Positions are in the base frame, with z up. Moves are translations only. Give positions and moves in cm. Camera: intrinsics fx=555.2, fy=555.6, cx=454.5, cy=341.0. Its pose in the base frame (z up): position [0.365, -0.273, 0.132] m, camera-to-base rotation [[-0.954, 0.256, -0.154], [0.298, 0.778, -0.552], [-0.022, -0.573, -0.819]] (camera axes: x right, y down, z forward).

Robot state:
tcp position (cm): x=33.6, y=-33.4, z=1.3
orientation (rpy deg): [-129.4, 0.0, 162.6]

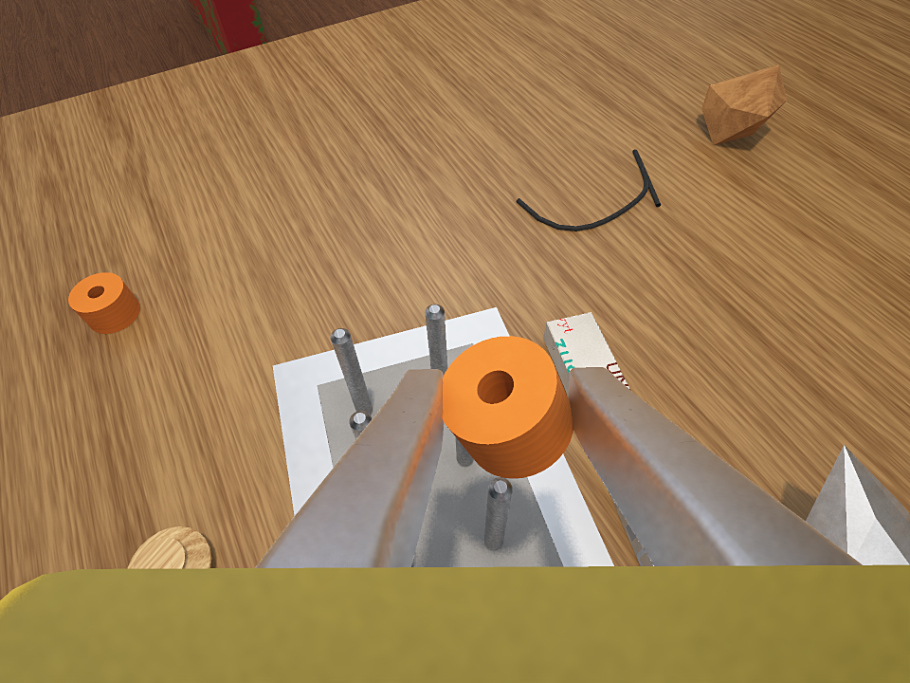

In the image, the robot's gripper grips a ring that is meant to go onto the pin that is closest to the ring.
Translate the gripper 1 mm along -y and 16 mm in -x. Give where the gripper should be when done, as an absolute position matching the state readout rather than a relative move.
x=32.0, y=-33.5, z=1.3
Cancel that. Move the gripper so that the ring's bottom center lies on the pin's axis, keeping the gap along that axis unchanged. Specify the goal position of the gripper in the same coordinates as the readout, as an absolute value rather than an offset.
x=33.8, y=-33.6, z=1.3
